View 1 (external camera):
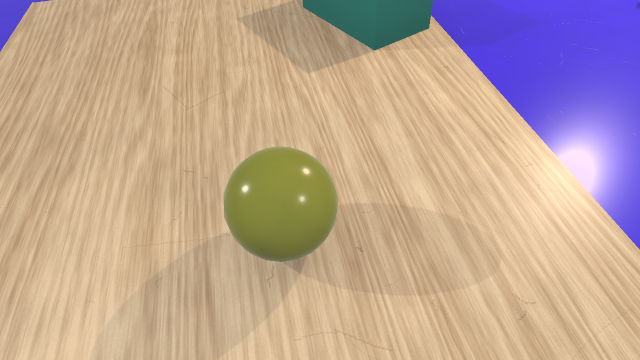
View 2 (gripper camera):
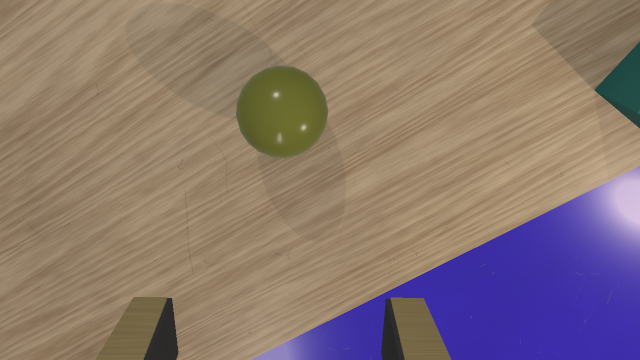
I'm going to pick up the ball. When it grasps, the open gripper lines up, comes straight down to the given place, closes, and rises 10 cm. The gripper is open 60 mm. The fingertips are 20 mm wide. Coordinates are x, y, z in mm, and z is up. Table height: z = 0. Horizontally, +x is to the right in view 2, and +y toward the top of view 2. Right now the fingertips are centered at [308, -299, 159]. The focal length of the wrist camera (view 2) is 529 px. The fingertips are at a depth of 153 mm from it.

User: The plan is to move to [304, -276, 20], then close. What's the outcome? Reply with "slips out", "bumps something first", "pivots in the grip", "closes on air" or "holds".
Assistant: holds
